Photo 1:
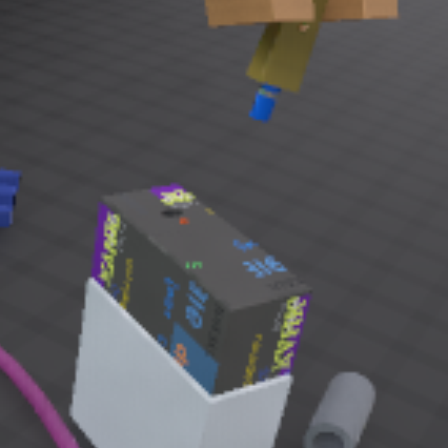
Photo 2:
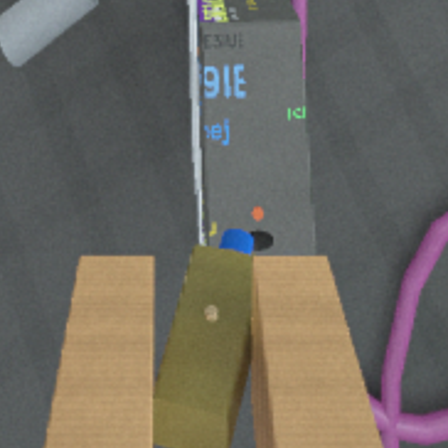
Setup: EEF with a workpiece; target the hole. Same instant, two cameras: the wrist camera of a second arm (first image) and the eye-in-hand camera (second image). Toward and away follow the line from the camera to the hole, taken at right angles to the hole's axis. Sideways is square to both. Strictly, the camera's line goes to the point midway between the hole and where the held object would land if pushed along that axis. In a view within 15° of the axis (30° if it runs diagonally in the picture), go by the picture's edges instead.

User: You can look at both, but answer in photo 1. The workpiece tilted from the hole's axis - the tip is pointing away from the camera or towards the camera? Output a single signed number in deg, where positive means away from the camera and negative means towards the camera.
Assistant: -10
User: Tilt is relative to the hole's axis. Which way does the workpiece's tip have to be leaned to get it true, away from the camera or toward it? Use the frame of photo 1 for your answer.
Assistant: Away
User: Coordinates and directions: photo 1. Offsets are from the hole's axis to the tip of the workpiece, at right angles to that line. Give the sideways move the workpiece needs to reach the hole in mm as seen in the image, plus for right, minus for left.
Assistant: -15 mm
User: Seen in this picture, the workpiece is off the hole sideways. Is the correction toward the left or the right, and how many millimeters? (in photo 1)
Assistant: Toward the left, 15 mm
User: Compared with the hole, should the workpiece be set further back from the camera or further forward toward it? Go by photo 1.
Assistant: Further back
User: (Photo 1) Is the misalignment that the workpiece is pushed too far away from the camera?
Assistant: No
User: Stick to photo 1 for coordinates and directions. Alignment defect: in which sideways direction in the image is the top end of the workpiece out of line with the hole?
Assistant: Right
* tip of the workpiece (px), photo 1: [258, 118]
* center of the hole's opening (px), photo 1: [172, 213]
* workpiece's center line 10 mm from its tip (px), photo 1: [276, 72]
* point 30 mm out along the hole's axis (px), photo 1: [190, 84]
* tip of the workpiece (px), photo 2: [238, 237]
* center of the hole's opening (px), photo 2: [259, 240]
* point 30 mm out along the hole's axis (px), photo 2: [285, 375]
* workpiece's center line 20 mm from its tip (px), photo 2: [212, 336]
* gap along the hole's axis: 28 mm
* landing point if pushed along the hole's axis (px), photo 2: [223, 143]
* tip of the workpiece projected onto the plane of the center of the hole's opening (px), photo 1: [236, 241]
